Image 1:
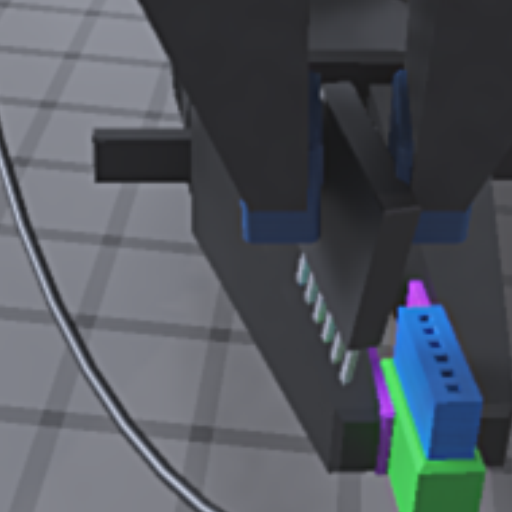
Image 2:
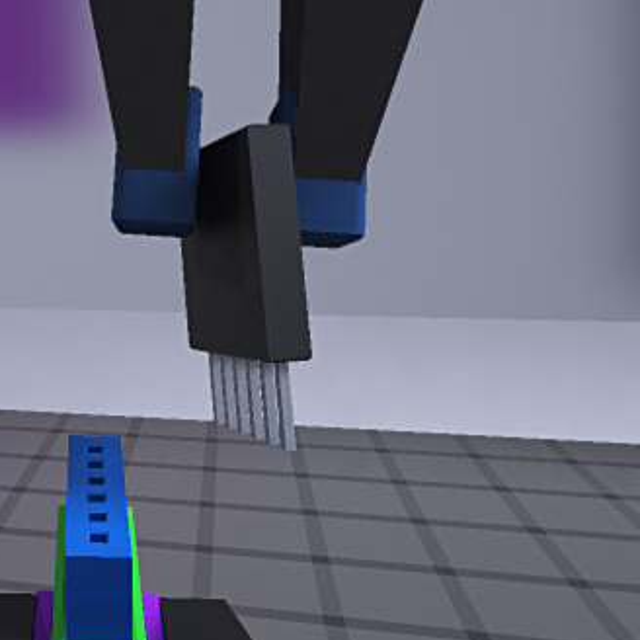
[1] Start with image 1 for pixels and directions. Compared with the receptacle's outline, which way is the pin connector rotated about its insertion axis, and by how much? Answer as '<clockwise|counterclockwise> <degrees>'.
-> counterclockwise 13.5

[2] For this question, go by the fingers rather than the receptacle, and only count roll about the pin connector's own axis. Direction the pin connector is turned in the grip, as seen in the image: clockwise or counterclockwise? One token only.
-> counterclockwise

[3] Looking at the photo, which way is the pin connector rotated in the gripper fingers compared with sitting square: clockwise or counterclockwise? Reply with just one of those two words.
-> counterclockwise

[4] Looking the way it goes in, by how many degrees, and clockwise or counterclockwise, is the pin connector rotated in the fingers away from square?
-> It's rotated 18.6° counterclockwise away from square.

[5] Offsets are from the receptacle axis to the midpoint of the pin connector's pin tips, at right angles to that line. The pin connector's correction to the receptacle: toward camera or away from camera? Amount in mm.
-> Away from camera, 5.9 mm.

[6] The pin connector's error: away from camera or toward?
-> Toward the camera.

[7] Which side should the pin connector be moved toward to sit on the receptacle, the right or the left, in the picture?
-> right

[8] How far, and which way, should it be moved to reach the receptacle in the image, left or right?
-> 15.9 mm right

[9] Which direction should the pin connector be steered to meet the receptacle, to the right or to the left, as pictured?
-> It should be steered to the right.

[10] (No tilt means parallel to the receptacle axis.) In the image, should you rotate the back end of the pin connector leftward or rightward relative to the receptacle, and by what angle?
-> Leftward, 7.1°

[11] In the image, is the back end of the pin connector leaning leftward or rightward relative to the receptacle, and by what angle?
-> Rightward, 7.1°

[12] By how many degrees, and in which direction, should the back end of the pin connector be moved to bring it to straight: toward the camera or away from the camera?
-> 16.4°, away from the camera

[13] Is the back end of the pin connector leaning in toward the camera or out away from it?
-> toward

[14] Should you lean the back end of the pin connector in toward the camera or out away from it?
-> away
